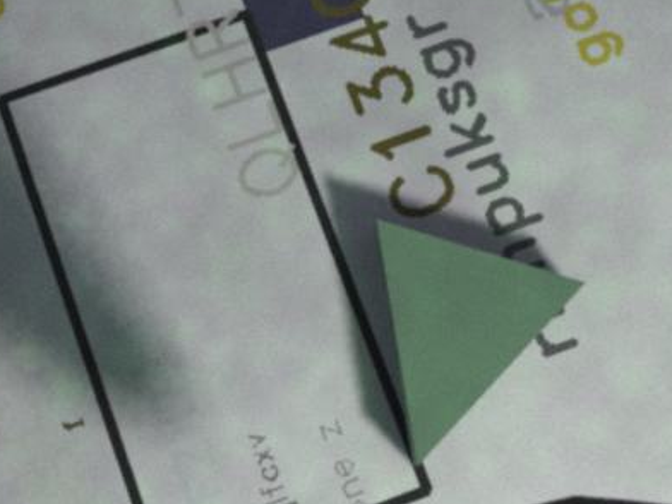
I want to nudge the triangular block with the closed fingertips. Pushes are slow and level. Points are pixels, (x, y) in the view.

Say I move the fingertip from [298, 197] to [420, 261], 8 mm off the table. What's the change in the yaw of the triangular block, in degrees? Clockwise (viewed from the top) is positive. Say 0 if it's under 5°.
30
